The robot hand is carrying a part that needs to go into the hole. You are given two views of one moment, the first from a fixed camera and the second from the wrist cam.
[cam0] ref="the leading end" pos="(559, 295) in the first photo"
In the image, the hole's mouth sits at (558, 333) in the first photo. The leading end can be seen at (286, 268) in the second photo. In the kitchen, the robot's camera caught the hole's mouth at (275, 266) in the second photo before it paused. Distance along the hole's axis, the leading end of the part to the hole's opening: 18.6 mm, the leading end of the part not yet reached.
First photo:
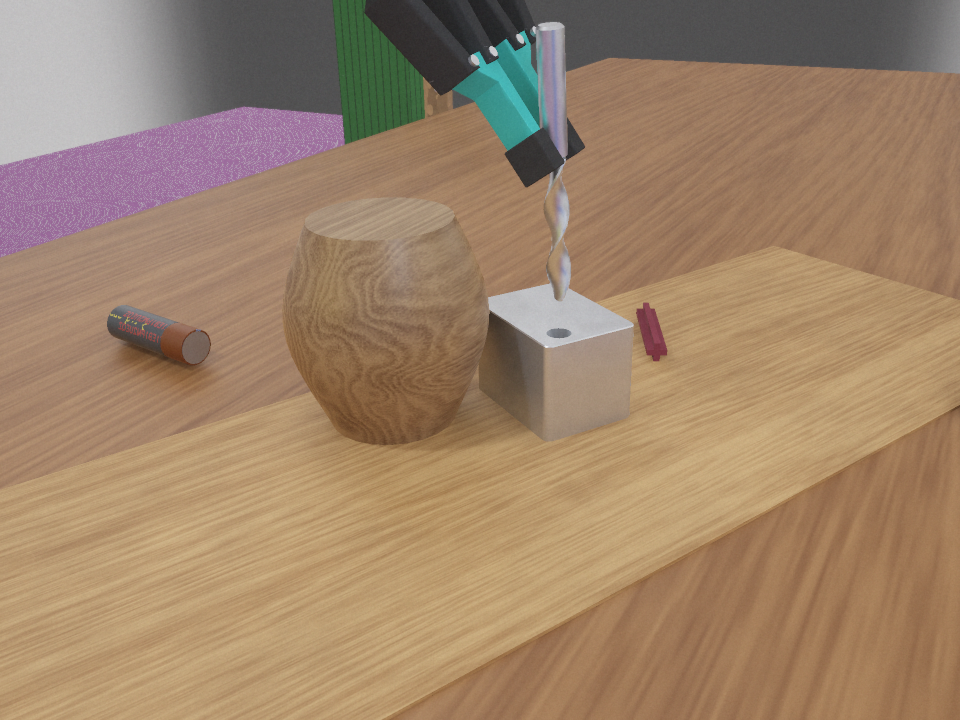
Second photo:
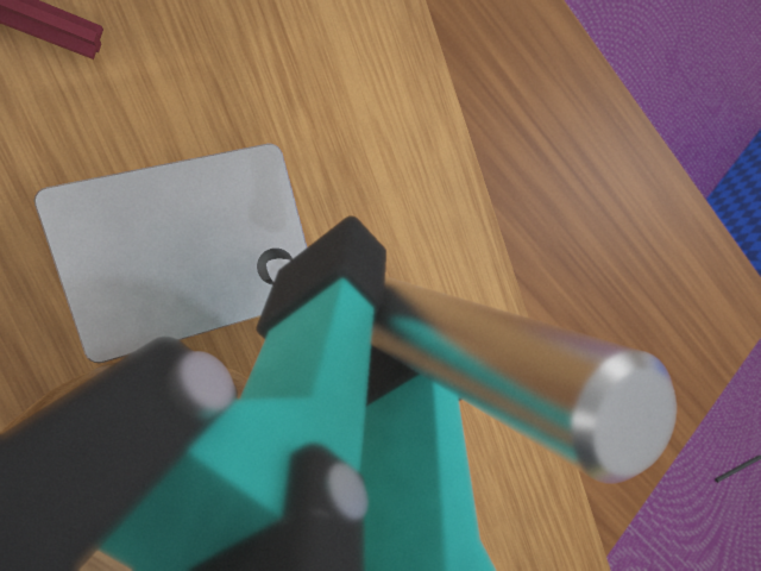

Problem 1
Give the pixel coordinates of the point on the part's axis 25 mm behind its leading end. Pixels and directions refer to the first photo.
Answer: (557, 245)

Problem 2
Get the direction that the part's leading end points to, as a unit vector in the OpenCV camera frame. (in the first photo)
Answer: [0.08, 0.86, 0.50]

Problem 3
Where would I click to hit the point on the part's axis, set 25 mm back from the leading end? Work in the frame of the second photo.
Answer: (311, 279)

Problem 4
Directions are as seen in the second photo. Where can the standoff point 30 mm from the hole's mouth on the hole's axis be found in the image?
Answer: (293, 270)

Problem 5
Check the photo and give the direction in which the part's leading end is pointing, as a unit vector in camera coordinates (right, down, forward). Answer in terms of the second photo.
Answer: [-0.40, -0.13, 0.91]

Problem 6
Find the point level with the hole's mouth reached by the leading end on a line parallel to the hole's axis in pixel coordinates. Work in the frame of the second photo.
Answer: (275, 266)

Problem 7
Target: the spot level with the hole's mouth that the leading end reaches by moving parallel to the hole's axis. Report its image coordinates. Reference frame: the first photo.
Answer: (558, 333)

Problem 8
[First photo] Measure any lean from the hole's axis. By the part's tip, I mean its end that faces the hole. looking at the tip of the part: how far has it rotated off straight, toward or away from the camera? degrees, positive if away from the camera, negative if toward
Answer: +5°

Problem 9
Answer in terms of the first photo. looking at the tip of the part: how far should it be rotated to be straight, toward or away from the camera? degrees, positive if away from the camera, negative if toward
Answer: -5°

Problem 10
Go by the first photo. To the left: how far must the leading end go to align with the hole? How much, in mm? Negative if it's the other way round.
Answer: 0.0

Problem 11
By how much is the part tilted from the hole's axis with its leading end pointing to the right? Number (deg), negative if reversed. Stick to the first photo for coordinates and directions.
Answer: +3

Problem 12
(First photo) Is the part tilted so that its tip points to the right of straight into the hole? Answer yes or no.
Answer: yes
